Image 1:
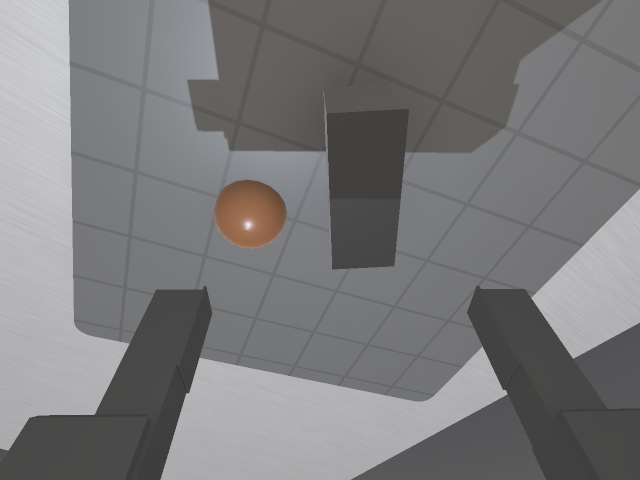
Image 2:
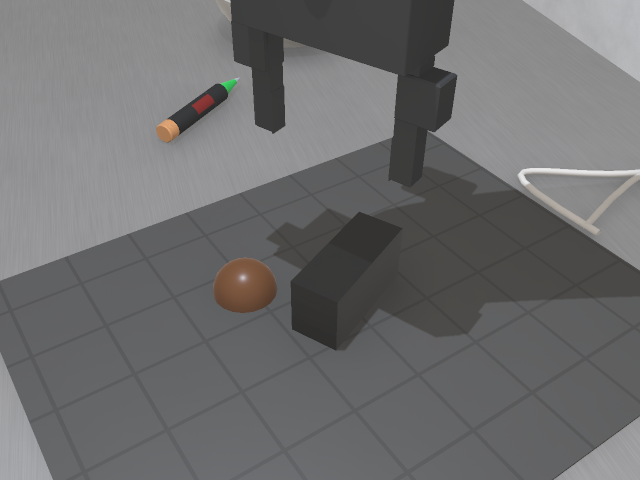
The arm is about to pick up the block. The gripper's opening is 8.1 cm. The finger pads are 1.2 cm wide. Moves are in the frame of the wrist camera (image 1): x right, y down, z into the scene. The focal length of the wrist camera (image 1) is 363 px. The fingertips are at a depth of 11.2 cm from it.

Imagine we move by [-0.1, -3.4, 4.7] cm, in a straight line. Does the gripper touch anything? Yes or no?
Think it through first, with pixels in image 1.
Path of the gripper's tip: [341, 299] to [332, 203]
Height above the table: 10.9 cm to 5.0 cm
Nothing is in the way.
Answer: No

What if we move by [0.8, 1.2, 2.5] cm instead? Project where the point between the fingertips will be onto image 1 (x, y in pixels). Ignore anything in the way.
[358, 320]

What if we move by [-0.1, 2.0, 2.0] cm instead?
[335, 346]

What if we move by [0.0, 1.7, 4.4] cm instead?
[335, 322]

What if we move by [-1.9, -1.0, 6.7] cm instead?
[294, 257]

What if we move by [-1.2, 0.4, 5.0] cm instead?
[307, 289]

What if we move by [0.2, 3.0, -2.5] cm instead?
[357, 444]

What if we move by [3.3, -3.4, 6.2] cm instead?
[402, 208]

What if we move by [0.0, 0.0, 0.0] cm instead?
[342, 299]
